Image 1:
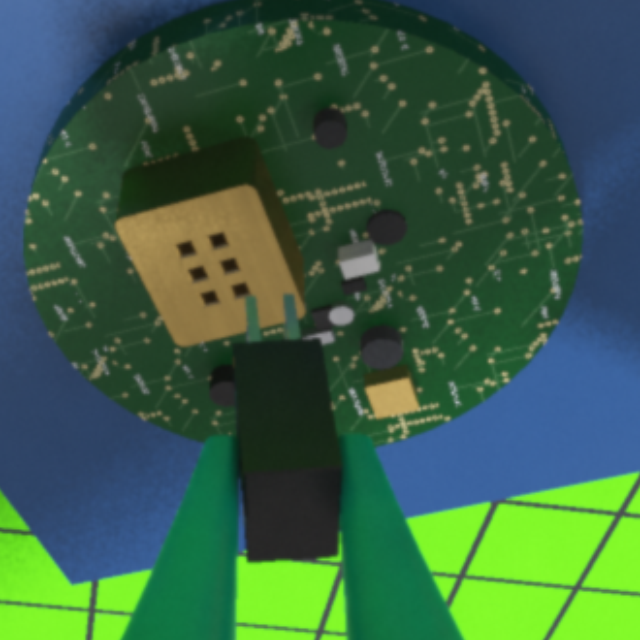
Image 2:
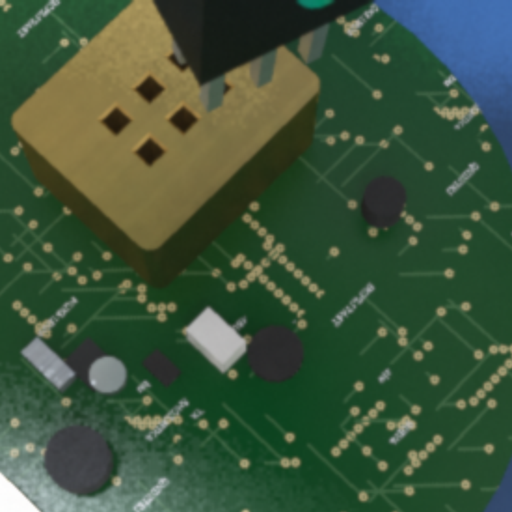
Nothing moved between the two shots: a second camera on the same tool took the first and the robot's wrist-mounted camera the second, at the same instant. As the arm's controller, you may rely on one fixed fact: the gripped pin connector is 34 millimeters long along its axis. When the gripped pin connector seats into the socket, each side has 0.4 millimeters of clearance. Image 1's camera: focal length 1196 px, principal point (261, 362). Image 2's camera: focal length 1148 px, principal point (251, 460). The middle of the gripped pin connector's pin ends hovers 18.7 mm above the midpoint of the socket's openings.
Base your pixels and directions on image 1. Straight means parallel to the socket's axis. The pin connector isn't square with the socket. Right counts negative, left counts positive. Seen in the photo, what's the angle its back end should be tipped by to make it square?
4.4°
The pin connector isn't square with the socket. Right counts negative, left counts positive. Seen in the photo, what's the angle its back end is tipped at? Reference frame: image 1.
-4.4°
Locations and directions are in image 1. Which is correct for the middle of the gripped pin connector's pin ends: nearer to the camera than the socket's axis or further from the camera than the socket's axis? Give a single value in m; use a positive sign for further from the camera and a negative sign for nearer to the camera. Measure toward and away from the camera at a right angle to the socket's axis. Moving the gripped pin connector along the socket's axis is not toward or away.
-0.0056
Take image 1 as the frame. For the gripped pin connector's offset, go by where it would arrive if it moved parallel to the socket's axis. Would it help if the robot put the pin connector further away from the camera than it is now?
Yes
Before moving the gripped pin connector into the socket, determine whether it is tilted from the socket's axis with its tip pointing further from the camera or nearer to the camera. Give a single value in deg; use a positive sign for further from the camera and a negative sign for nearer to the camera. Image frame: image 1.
+1.9
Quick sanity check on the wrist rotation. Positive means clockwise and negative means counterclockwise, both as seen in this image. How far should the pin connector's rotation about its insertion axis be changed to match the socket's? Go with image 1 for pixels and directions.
-17.4°
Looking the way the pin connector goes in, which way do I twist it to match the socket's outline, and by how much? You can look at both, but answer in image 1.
Counterclockwise, 17.4°
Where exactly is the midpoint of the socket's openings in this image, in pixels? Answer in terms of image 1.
(213, 270)
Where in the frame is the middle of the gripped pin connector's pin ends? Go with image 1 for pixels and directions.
(270, 328)
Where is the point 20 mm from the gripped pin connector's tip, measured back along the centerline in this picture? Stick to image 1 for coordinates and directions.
(282, 432)
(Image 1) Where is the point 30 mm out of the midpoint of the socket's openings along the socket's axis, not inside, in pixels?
(205, 414)
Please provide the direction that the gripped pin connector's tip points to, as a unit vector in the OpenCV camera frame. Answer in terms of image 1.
[-0.07, -0.67, 0.74]
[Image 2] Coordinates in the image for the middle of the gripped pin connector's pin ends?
(247, 53)
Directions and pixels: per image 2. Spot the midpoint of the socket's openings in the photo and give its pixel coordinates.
(166, 102)
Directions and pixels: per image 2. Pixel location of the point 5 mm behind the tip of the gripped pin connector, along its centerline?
(250, 26)
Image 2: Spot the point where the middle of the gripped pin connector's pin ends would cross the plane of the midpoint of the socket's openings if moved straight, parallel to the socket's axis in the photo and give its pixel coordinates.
(247, 146)
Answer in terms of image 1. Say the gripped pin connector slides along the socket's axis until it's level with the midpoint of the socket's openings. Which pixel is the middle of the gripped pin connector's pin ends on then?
(269, 242)
